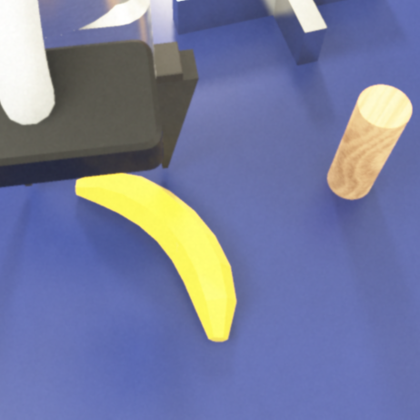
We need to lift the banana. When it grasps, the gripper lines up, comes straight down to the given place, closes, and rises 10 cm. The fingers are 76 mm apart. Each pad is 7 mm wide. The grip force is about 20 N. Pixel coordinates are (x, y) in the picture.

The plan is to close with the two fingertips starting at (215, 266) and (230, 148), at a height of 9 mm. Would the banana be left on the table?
Yes.
